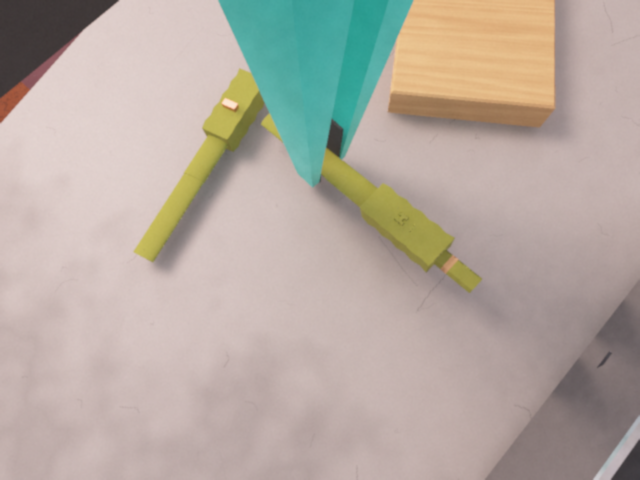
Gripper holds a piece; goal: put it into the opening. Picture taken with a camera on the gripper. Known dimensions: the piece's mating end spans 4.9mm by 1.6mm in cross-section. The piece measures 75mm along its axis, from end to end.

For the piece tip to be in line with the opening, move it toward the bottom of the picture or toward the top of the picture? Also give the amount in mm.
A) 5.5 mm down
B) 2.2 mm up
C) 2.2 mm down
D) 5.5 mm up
D
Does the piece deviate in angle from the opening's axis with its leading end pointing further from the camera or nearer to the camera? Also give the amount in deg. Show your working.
If it were straight, the piece would be seen about 85° from end-on
It's seen about 89° from end-on
Its tail end leans 89 - 85 = 4° further from the camera, so its leading end points nearer to the camera
Answer: 4 deg nearer
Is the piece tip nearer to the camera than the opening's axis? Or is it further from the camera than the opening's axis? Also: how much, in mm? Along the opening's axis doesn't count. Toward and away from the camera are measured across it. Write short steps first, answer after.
Leading end at (476, 285), opening at (605, 359)
Gap along the axis ≈ 31.3 mm
Pushed straight in, it lands at (589, 378)
Its miss has a component of 3.2 px nearer to the camera
Scale that way ≈ 1.89 px/mm
Offset = 3.2 / 1.89 = 1.7 mm
Answer: 1.7 mm nearer
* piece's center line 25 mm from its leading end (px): (398, 221)
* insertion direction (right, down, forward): [0.72, 0.65, -0.24]
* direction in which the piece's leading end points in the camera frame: [0.70, 0.64, -0.31]
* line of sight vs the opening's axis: 70 deg
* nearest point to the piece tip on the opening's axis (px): (491, 268)
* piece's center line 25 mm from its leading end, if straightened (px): (397, 220)
